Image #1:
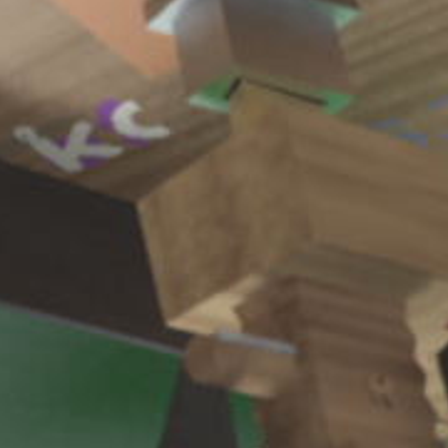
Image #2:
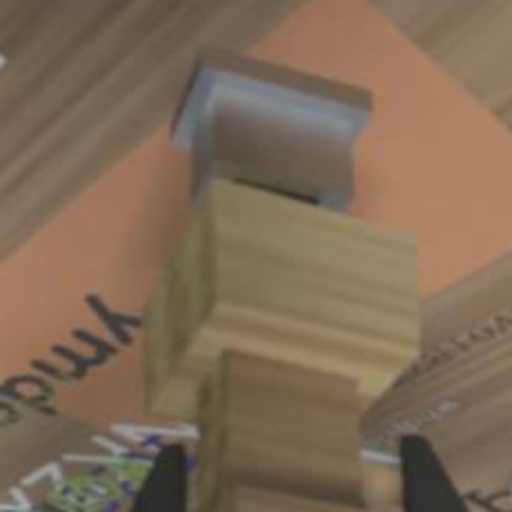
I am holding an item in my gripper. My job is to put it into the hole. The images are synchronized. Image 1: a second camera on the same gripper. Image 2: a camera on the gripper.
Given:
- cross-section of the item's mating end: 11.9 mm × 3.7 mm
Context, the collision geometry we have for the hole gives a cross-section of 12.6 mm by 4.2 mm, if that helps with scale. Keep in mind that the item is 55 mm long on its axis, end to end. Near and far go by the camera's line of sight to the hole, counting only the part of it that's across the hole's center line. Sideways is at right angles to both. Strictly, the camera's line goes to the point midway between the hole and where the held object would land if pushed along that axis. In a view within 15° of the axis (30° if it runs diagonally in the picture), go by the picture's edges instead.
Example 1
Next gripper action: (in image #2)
Roll the item 3° counterclockwise, as seen from its back end. Then guide it straight in.
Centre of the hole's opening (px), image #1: x=270, y=100
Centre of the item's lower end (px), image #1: x=271, y=101
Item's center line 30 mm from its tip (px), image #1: x=332, y=361
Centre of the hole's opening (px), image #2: x=271, y=202
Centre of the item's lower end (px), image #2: x=271, y=203
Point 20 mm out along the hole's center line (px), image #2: x=275, y=351
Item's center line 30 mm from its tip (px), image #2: x=277, y=435
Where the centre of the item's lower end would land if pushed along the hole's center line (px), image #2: x=271, y=202
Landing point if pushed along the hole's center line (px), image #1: x=270, y=100
